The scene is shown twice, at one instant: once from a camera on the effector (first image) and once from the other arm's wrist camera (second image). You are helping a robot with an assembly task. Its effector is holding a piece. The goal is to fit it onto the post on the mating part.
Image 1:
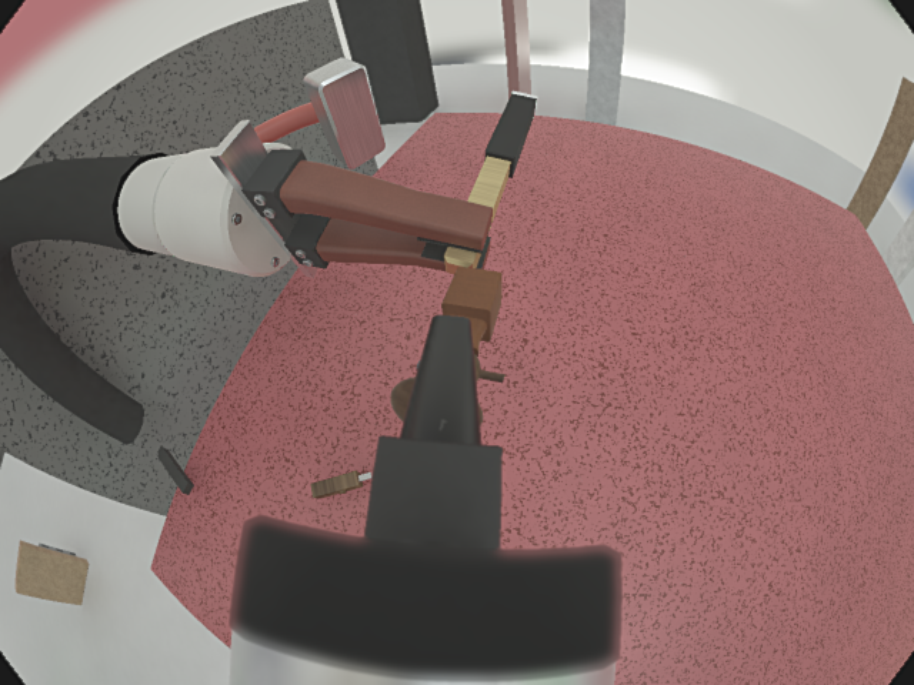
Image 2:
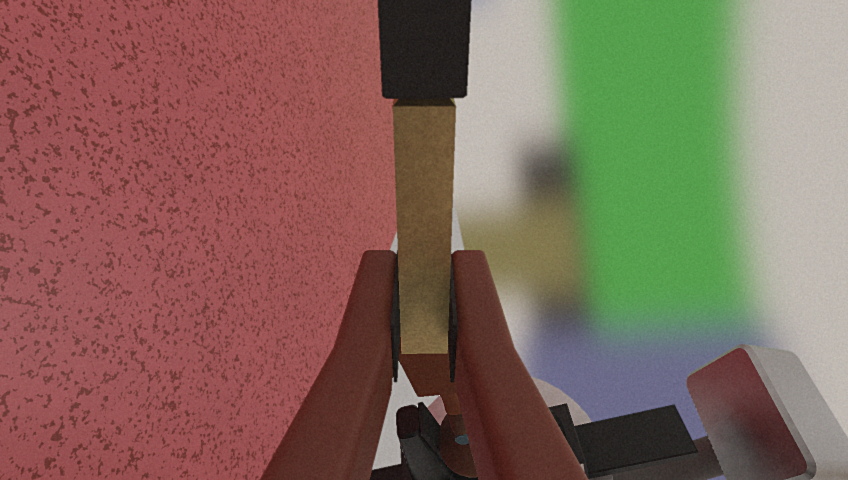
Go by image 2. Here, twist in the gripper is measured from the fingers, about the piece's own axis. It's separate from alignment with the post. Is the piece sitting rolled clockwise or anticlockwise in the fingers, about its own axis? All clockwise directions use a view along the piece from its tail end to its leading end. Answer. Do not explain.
Anticlockwise

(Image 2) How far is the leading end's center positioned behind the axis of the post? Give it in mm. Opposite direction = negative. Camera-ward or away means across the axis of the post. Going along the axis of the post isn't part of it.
+9.0

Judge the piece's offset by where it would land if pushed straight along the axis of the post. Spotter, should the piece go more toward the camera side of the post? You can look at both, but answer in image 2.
Yes

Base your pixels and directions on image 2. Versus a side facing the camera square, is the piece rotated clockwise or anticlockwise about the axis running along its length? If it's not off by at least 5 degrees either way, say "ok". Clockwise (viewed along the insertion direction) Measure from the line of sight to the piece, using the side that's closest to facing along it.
Anticlockwise

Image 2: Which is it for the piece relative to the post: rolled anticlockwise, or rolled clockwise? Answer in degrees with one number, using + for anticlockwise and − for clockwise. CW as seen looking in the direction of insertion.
+9

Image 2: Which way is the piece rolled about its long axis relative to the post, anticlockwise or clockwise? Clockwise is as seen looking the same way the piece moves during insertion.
Anticlockwise

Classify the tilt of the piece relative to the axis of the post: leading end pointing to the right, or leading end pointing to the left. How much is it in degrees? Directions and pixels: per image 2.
Left, 18 degrees

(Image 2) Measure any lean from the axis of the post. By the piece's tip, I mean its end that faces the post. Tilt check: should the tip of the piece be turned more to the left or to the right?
right

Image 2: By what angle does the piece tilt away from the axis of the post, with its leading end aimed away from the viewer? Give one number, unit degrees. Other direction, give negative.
-2

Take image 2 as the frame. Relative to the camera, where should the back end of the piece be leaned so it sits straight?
Toward the camera
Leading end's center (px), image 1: (480, 285)
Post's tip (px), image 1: (457, 270)
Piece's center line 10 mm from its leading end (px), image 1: (472, 306)
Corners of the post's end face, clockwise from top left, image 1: (447, 262), (467, 268), (467, 278), (448, 273)
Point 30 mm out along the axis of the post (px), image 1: (427, 351)
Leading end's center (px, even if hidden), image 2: (425, 326)
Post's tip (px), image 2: (424, 342)
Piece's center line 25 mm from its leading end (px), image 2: (454, 390)
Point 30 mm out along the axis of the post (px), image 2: (424, 428)
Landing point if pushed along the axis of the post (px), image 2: (425, 315)
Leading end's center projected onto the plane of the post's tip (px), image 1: (483, 276)

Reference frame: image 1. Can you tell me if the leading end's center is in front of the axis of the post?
Yes

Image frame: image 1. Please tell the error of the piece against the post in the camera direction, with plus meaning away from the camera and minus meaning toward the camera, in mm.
-2.0 mm
